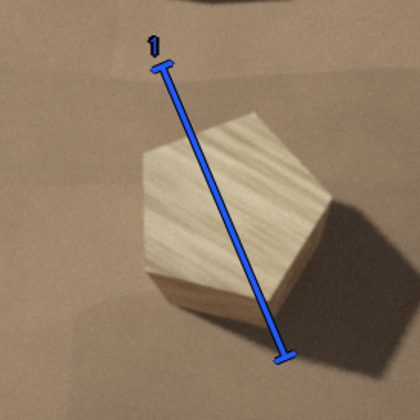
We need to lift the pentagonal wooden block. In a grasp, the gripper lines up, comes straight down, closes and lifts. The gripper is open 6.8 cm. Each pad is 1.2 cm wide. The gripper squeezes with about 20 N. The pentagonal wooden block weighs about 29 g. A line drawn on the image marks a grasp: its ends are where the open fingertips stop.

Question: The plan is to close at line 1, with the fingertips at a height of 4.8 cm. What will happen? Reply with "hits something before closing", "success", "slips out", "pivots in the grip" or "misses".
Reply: misses
